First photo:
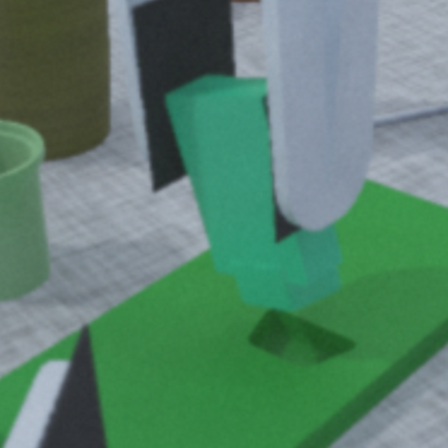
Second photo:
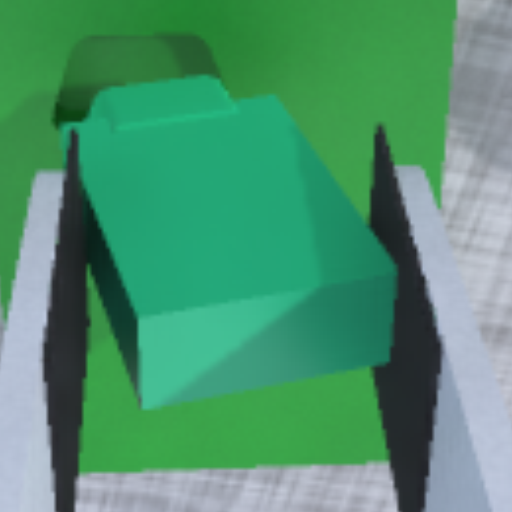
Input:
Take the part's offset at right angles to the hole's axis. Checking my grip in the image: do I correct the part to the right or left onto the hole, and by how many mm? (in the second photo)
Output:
Left, 1.9 mm
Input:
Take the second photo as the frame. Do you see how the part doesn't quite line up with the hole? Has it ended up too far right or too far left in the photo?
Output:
It's ended up too far right.
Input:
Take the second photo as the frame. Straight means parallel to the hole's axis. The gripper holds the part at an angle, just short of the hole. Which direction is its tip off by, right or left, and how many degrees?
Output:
Left, 15 degrees
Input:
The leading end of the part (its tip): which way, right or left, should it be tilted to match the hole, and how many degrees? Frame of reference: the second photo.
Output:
Right, 15°
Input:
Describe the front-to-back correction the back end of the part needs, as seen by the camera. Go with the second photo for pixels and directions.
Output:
Leaning away from the camera
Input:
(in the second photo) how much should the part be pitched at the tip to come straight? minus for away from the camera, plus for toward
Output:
+2°
